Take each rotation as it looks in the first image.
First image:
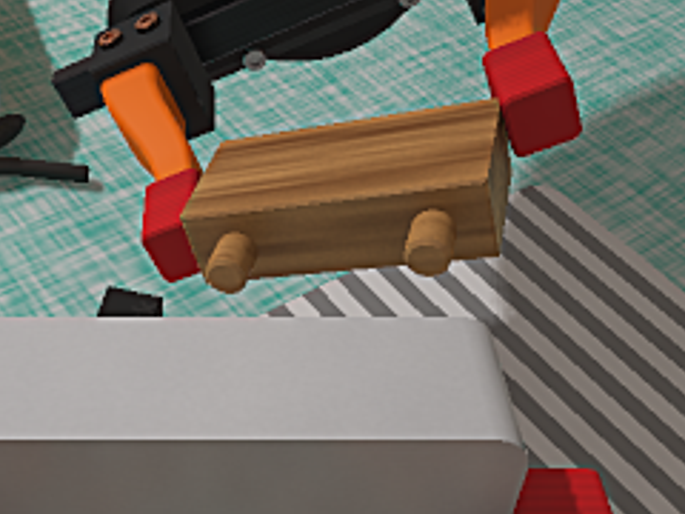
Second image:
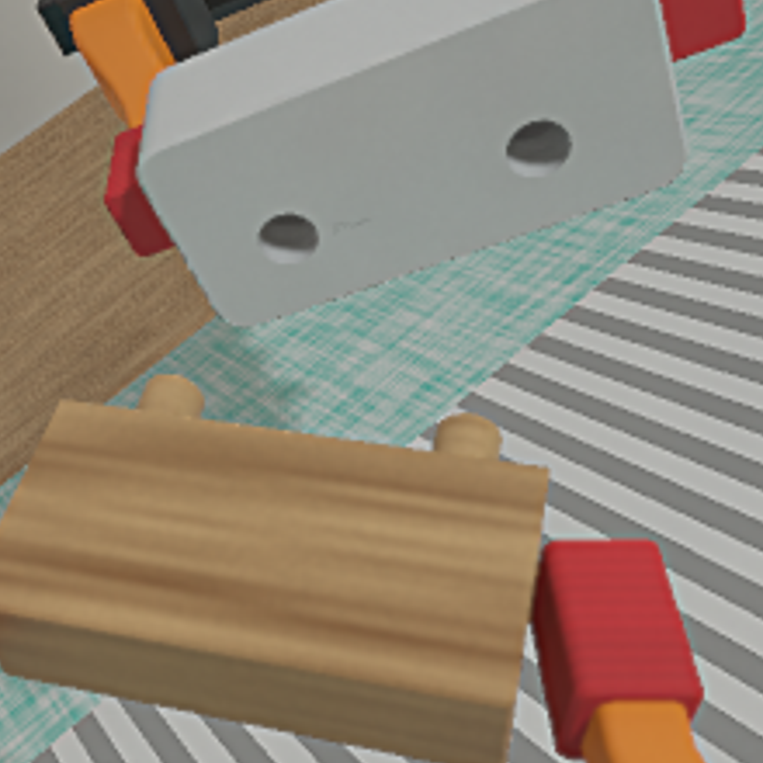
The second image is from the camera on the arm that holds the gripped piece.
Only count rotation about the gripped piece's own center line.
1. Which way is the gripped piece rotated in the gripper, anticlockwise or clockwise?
Clockwise
